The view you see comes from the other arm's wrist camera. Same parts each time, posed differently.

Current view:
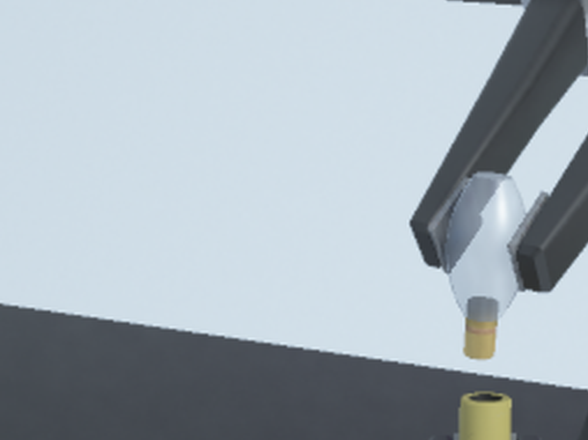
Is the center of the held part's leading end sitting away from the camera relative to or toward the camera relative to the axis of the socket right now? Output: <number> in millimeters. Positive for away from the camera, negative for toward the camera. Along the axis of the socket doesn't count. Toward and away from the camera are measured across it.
-2.5
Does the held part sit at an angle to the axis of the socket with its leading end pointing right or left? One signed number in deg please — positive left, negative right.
4
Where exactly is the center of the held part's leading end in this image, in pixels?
[478, 354]

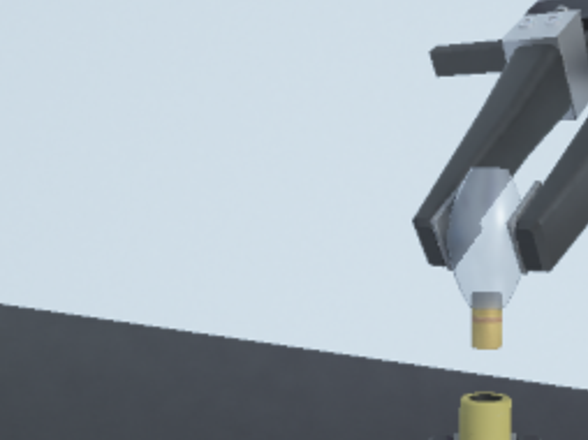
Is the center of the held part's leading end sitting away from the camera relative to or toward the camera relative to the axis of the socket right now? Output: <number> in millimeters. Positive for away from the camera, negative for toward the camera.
0.0
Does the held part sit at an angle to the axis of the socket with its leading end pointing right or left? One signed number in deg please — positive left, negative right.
0
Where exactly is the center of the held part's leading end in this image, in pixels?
[486, 347]

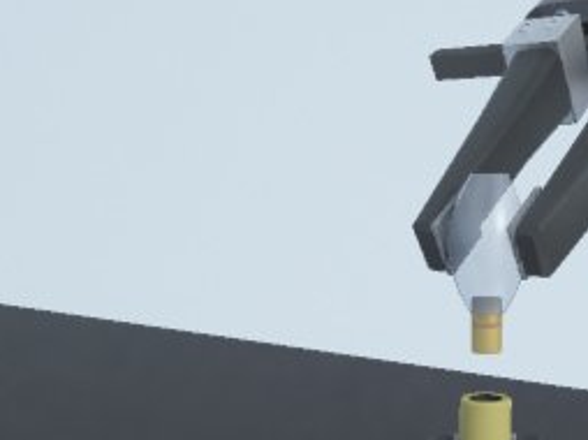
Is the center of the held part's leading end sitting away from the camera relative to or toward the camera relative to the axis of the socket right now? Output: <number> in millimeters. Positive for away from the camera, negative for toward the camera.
0.0
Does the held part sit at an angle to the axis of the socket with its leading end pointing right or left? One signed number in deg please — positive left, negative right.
0
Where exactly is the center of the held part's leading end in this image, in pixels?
[486, 352]

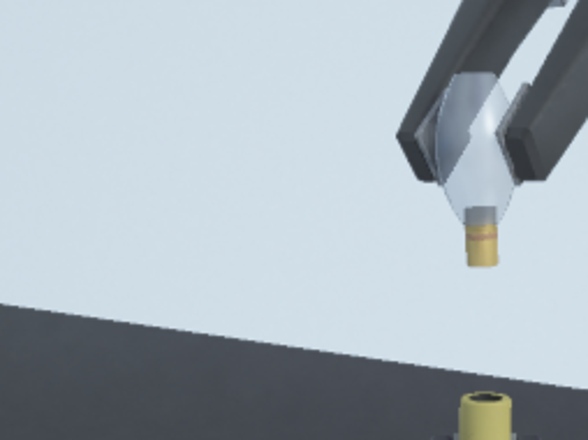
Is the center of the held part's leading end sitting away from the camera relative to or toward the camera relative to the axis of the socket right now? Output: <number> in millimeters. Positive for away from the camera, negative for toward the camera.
-3.6
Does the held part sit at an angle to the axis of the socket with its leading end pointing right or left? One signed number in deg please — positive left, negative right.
-3
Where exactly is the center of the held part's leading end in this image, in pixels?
[482, 265]

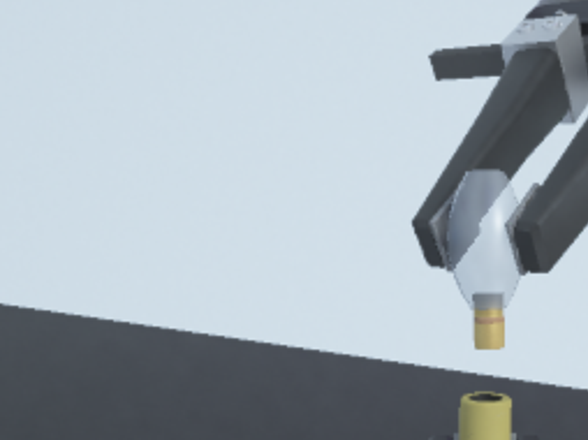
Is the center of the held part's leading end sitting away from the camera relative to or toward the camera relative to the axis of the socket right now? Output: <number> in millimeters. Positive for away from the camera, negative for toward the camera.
1.3
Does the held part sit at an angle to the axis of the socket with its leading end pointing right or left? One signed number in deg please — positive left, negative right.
-2
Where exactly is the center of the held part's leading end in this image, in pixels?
[489, 347]

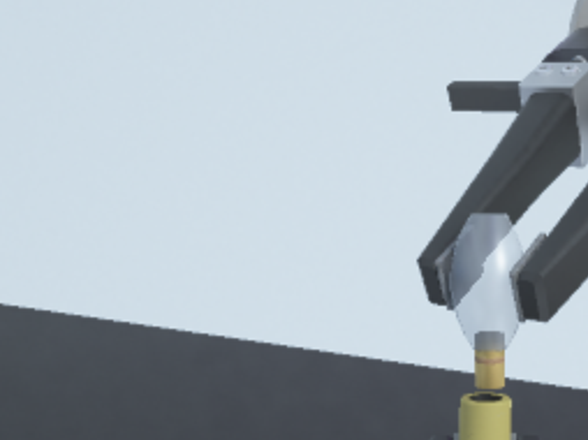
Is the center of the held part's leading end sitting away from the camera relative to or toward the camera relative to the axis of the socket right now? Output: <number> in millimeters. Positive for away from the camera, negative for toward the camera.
4.0
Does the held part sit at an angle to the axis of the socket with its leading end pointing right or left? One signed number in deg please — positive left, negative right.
-1
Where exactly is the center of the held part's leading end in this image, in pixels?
[490, 385]

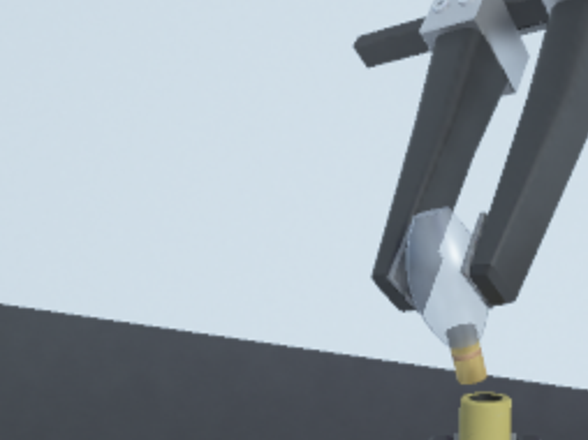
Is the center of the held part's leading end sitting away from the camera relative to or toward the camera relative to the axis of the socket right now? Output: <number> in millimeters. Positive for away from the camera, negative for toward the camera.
3.4
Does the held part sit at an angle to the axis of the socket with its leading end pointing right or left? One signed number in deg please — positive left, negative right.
-14
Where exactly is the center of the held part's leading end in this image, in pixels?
[472, 378]

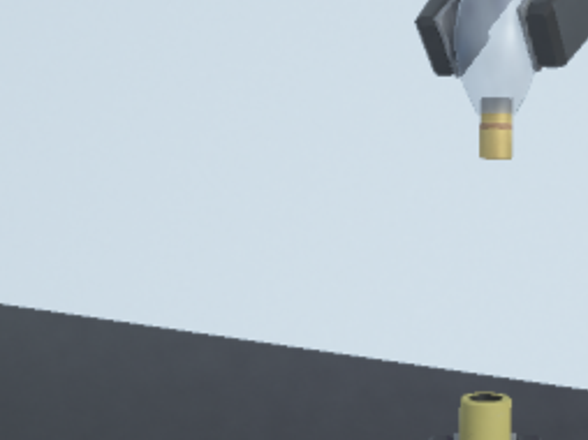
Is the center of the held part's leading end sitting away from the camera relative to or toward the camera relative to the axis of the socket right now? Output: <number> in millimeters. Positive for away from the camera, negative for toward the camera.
-3.2
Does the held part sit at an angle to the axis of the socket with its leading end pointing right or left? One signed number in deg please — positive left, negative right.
0
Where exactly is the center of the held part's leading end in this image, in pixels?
[495, 158]
